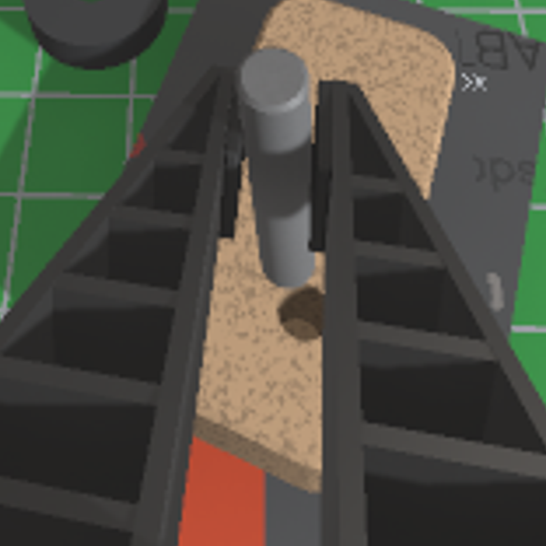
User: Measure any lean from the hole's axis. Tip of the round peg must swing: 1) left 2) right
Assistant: 1
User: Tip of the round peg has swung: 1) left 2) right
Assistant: 2
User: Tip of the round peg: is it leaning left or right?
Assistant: Right.
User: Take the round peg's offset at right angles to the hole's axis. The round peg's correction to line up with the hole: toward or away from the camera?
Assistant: Toward
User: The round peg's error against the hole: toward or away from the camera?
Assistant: Away
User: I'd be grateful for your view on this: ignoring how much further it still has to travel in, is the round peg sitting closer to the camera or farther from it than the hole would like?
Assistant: farther
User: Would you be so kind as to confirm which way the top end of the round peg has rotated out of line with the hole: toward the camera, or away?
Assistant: Away
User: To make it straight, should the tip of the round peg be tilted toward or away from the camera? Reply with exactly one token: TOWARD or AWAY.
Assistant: AWAY
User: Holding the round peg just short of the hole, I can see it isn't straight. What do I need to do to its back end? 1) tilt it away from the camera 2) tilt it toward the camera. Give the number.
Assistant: 2
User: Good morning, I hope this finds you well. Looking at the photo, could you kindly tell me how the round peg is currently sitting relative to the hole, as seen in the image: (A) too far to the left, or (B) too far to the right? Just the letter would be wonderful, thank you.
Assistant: A
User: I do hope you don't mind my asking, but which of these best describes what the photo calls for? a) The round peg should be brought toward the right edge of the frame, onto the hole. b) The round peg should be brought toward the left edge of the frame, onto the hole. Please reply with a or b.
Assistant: a
